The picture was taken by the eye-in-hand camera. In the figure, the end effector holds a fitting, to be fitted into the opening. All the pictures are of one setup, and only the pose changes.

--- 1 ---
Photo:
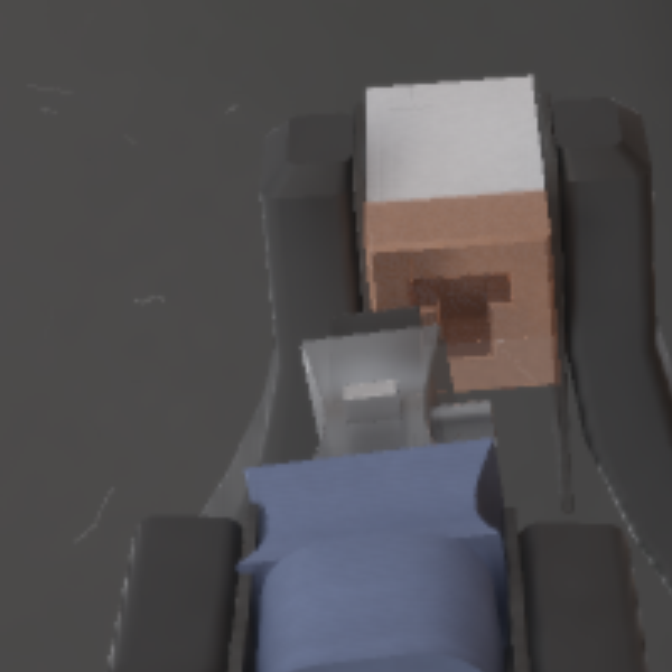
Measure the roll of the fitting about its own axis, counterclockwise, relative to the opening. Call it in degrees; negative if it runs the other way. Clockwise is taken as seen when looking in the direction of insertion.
4
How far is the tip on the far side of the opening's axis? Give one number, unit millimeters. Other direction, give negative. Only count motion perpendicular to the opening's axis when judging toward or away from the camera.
0
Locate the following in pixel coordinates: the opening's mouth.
(464, 319)
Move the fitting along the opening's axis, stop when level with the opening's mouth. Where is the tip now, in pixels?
(381, 322)
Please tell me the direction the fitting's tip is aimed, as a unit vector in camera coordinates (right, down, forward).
[-0.01, -0.42, 0.91]

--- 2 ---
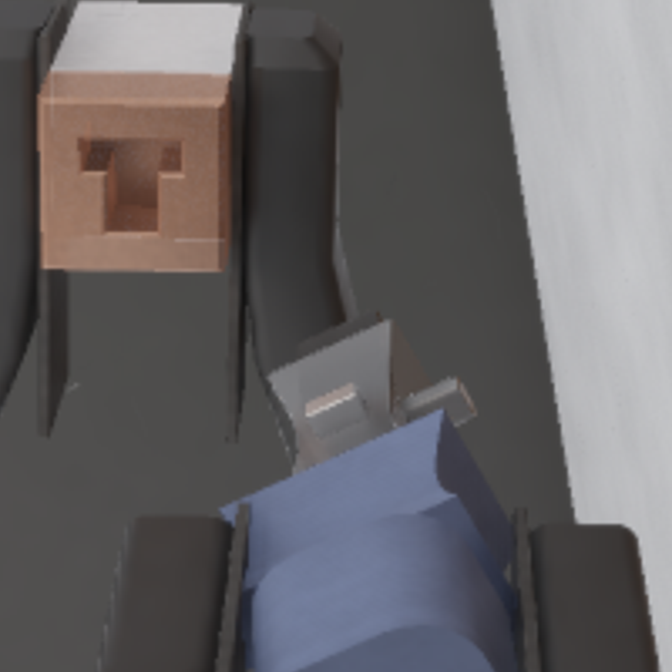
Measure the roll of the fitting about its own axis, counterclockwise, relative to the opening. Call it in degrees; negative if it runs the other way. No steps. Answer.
27
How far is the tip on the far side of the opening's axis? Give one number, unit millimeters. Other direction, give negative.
9
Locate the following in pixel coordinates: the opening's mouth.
(131, 187)
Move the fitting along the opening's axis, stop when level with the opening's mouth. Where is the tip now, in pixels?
(356, 337)
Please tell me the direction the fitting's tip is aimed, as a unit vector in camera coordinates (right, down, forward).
[-0.07, -0.38, 0.92]

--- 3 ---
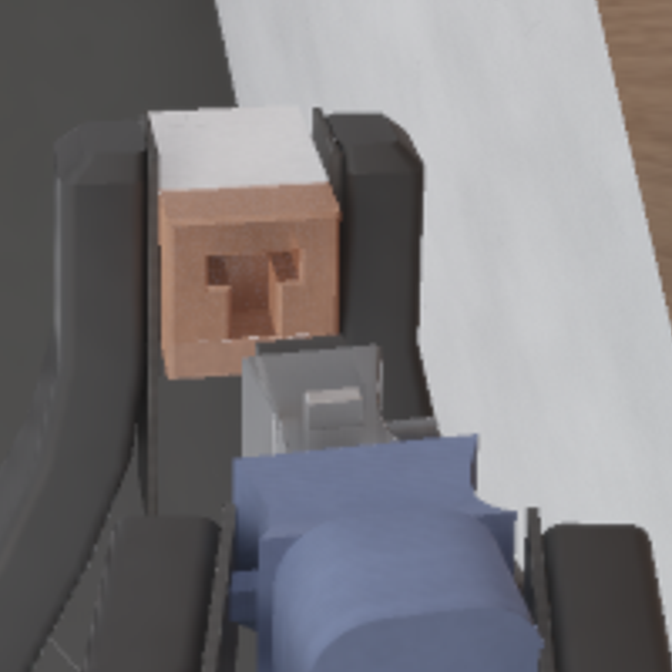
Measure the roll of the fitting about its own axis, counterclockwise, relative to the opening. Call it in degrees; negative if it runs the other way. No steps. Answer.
0
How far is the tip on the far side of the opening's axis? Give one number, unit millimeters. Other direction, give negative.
0
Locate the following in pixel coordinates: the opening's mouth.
(254, 297)
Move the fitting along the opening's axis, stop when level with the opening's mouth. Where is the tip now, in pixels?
(273, 297)
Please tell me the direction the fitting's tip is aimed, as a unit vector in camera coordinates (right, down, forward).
[-0.23, -0.32, 0.92]

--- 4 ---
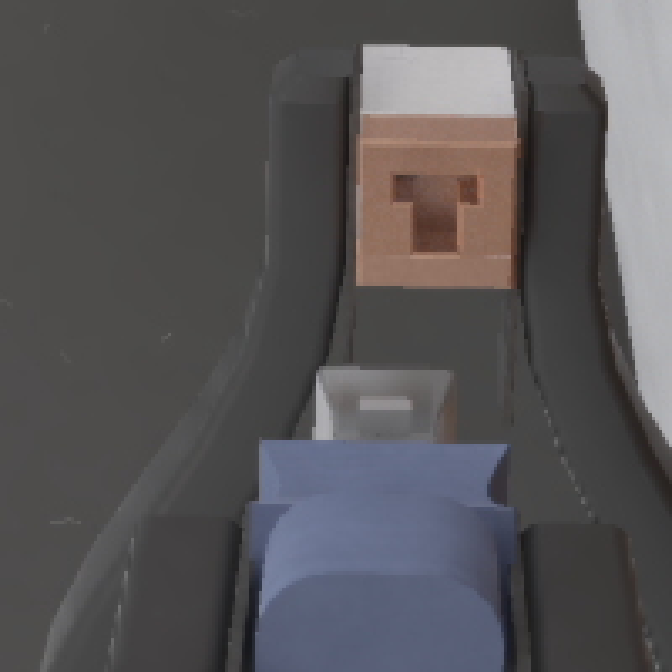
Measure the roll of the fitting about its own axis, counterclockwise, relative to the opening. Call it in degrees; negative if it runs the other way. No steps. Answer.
0
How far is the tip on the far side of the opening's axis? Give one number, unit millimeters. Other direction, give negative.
2
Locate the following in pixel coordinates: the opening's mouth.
(436, 216)
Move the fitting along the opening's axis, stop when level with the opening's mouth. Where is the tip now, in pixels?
(388, 237)
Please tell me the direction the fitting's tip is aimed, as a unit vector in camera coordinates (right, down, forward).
[0.01, -0.20, 0.98]

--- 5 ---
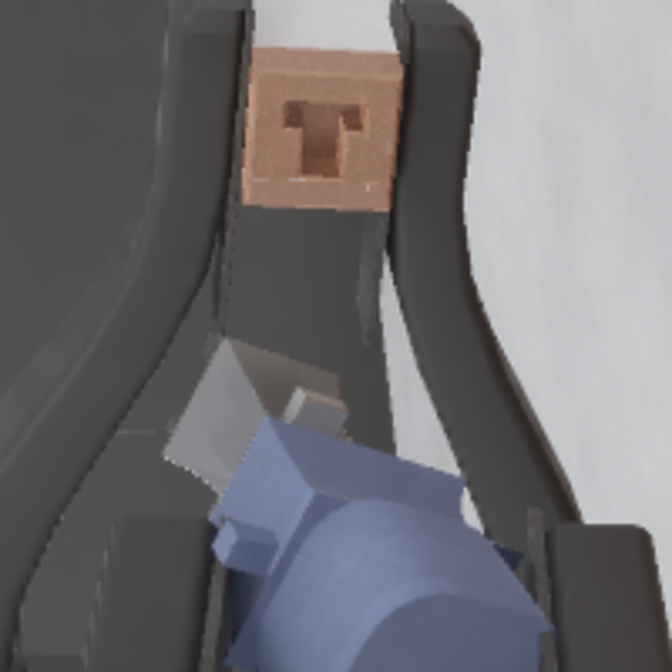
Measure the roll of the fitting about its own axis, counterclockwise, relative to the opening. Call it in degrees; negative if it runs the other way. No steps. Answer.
-24
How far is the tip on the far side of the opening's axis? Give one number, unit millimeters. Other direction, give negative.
-2
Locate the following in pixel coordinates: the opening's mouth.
(324, 142)
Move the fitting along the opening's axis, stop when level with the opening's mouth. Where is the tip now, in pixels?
(212, 133)
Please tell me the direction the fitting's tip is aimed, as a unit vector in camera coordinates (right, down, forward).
[-0.38, -0.31, 0.87]

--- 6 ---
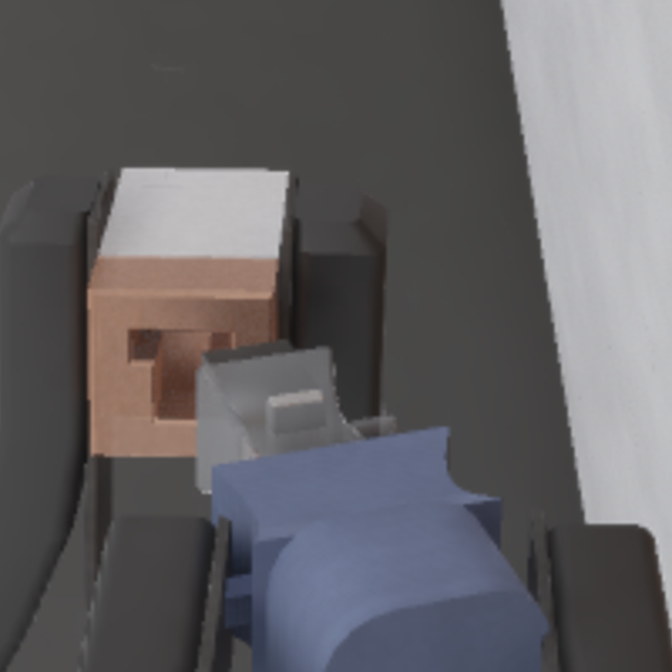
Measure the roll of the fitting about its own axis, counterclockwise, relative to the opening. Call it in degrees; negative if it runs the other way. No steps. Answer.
0
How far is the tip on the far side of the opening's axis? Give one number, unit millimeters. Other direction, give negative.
-1
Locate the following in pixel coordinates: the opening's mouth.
(180, 377)
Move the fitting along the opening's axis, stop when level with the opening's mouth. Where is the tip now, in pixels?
(244, 375)
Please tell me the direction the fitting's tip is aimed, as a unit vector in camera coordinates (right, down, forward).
[-0.34, -0.29, 0.89]

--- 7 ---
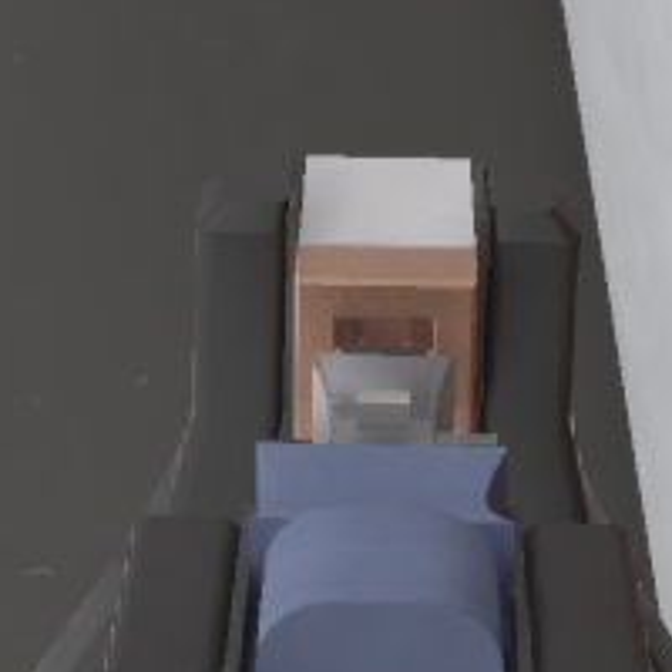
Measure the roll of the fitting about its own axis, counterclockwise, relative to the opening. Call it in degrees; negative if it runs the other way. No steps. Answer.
0
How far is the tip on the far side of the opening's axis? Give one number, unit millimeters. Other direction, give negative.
0
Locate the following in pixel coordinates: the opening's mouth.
(384, 363)
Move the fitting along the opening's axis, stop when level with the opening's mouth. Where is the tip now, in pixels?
(384, 363)
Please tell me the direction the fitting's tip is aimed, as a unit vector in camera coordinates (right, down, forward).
[0.01, -0.28, 0.96]
